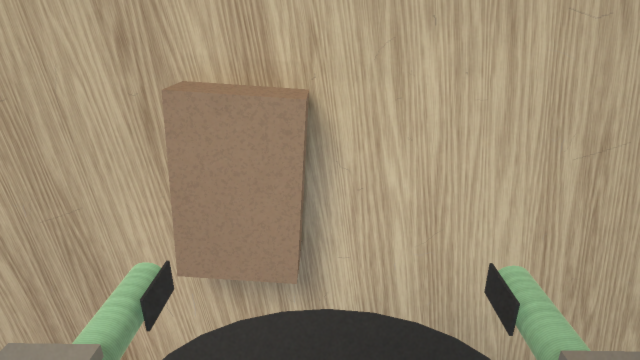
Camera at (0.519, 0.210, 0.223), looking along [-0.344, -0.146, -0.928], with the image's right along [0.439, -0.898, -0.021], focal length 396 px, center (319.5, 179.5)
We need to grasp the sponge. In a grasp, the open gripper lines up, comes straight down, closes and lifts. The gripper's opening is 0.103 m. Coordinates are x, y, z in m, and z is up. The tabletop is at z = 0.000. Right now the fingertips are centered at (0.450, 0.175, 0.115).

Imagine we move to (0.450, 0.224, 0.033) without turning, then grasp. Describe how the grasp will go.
The fingers miss it, and close on air.

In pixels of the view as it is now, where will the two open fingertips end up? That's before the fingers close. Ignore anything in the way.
(138, 140) and (343, 140)

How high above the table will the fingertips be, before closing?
0.033 m

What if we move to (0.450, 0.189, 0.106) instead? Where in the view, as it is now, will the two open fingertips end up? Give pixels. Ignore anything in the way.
(144, 245) and (444, 247)

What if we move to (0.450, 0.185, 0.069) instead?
(190, 203) and (428, 205)
